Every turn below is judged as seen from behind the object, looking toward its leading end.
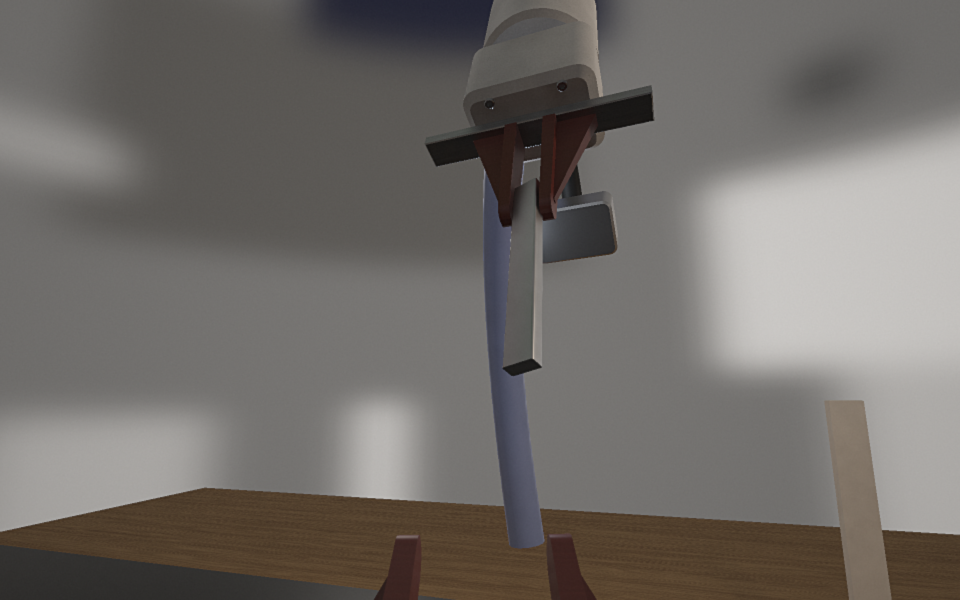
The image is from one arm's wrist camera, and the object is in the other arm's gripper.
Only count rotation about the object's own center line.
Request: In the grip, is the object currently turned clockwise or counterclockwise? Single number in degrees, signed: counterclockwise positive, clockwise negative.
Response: -18

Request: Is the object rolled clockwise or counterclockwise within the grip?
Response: Clockwise

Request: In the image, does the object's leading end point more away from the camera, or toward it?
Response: Toward
